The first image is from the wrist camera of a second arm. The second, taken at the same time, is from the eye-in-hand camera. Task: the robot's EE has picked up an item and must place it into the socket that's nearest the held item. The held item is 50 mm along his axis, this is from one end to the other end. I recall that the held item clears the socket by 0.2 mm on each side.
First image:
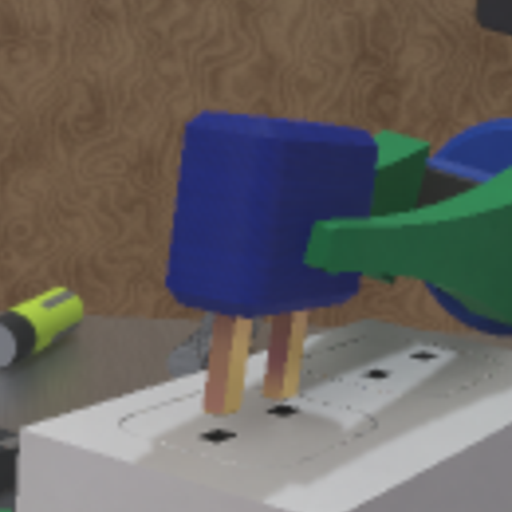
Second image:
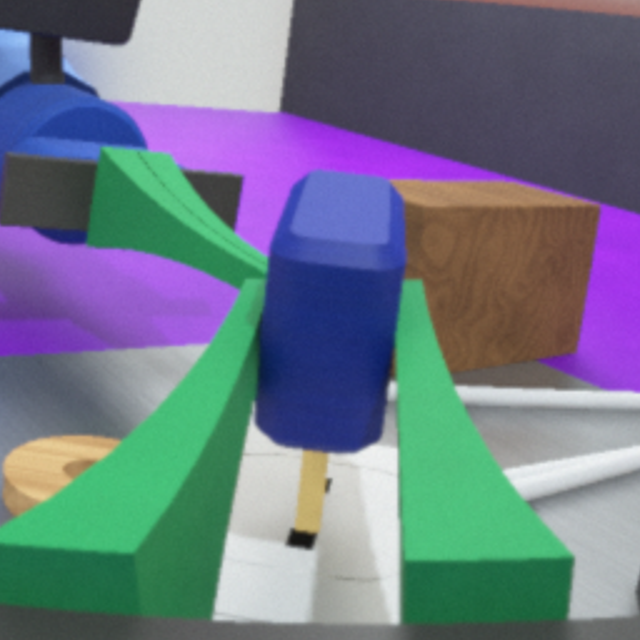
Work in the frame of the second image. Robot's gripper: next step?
Tilt the item's tail end 5° away from the viewer, pivoting on its leading end. Roll it 4° clockwise, as seen from its tail end. Move the item 0.9 mm toward the viewer. Then push it straight in.
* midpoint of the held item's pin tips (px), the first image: [250, 404]
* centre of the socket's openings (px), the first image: [251, 422]
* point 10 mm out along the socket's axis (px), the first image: [256, 368]
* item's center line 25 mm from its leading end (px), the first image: [270, 264]
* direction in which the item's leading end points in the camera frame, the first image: [-0.11, 0.98, 0.18]
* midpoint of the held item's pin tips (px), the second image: [313, 489]
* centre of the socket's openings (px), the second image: [310, 510]
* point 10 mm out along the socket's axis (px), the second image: [316, 456]
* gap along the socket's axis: 3.6 mm
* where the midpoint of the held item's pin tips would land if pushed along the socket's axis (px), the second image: [310, 508]
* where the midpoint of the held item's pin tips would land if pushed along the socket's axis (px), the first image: [249, 424]
